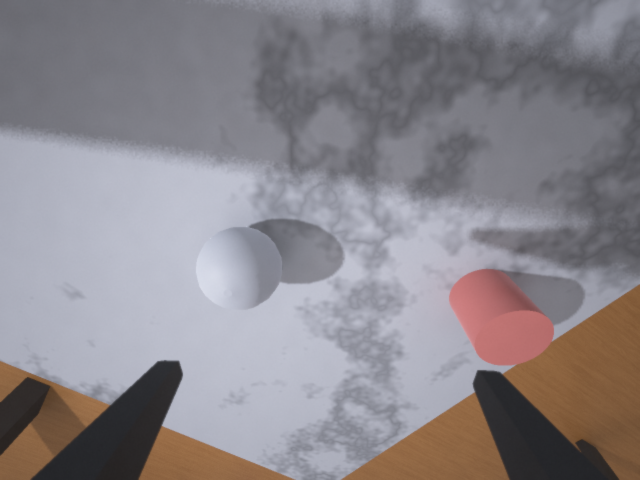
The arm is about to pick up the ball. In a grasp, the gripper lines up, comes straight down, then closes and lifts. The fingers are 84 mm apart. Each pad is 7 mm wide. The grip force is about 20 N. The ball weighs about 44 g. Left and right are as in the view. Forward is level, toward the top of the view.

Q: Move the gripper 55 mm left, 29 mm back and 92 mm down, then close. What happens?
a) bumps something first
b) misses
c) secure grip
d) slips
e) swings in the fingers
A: c

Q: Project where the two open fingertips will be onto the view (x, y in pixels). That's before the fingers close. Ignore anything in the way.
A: (171, 272) and (307, 275)
